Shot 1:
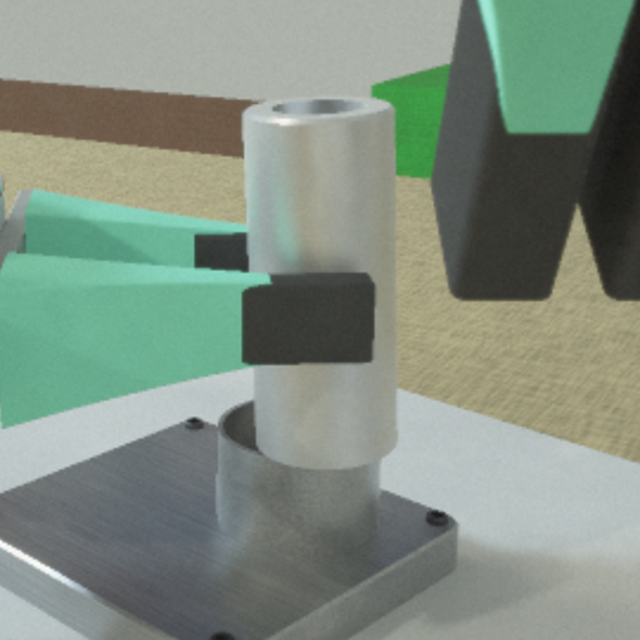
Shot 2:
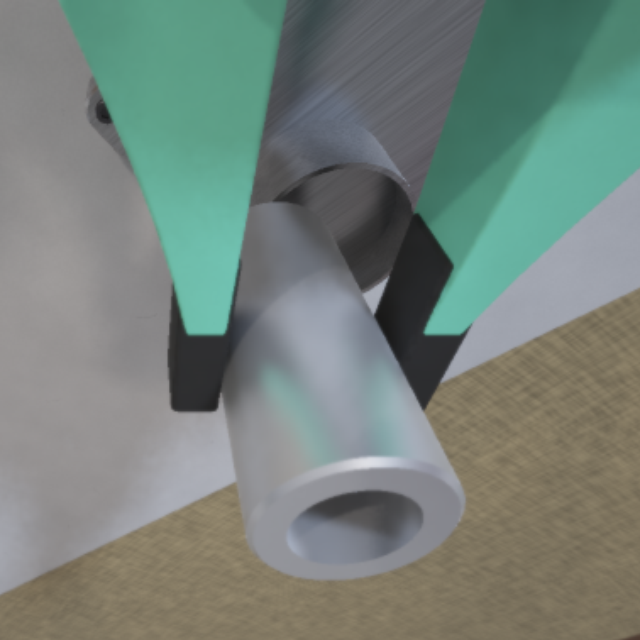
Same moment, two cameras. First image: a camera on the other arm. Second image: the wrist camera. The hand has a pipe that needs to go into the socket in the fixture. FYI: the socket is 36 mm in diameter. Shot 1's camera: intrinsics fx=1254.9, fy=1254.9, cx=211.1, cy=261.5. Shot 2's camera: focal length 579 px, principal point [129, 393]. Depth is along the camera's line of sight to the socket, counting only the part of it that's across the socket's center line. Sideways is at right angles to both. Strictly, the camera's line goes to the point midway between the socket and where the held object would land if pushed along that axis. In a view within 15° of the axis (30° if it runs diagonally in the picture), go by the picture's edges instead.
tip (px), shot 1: [326, 439]
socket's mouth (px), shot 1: [299, 425]
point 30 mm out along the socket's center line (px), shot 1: [301, 303]
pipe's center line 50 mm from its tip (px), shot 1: [321, 219]
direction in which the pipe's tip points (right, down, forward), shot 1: [0.05, 0.96, 0.27]
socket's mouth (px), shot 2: [333, 241]
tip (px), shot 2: [266, 264]
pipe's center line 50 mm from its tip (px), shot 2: [315, 413]
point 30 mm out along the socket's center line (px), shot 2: [369, 322]
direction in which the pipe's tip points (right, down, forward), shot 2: [0.00, -0.69, 0.72]
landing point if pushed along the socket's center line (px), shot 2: [264, 256]
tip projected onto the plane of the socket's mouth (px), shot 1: [326, 452]

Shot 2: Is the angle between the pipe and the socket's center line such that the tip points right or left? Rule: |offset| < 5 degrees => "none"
none

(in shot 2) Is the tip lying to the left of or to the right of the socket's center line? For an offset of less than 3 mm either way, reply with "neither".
left

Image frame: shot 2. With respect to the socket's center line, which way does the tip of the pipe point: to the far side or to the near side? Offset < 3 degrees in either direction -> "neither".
neither

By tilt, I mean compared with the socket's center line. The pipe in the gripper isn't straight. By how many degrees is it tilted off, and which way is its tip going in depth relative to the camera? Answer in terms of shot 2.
2.3°, tip away from the camera
